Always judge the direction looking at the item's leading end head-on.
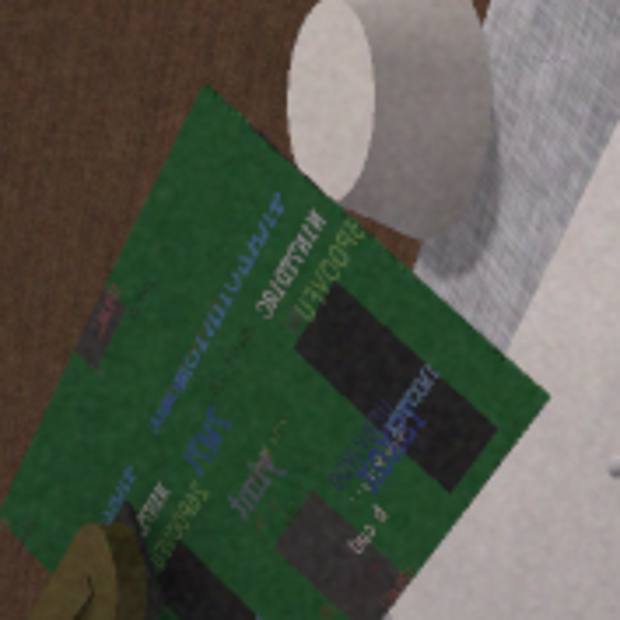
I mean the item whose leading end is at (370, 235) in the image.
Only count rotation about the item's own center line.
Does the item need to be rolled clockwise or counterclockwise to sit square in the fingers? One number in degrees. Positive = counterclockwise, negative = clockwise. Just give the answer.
-31
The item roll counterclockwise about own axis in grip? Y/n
yes
